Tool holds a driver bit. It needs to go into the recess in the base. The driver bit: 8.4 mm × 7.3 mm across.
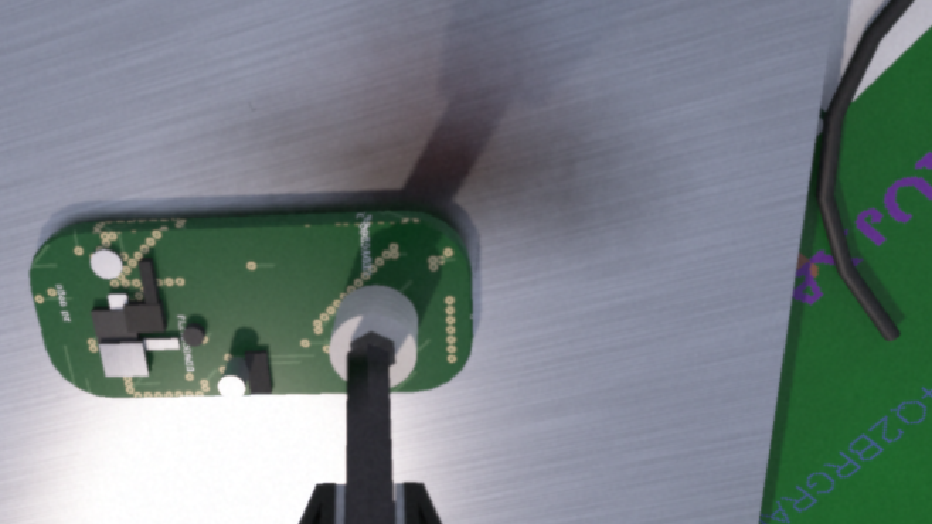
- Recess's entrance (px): (372, 353)
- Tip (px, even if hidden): (367, 359)
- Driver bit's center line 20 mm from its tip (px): (368, 443)
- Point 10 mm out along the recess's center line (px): (369, 383)
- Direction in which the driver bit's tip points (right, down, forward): [-0.01, -0.62, 0.78]
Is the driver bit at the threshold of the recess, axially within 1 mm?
Yes
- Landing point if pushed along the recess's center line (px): (368, 356)
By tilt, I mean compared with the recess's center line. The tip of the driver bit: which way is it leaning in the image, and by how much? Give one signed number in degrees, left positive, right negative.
5°
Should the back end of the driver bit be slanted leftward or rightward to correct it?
It should be slanted leftward.
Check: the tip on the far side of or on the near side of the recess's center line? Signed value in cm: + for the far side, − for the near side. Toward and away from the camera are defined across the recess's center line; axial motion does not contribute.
0.1
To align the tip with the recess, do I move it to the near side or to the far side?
Near side
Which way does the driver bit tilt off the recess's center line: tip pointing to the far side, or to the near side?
Near side
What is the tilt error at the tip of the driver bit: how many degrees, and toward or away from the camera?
10° toward the camera
